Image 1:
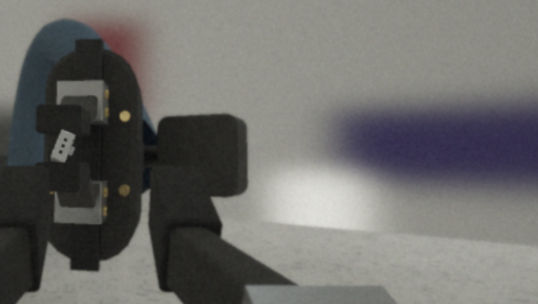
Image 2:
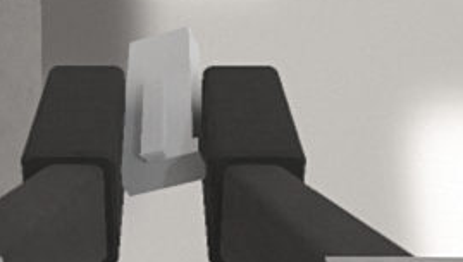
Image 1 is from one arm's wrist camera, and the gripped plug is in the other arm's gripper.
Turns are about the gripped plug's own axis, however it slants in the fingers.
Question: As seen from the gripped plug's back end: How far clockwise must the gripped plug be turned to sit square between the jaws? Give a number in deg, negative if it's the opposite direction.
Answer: +21
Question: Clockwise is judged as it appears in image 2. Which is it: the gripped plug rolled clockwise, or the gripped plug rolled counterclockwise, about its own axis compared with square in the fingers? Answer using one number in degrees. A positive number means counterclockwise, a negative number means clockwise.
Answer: +21
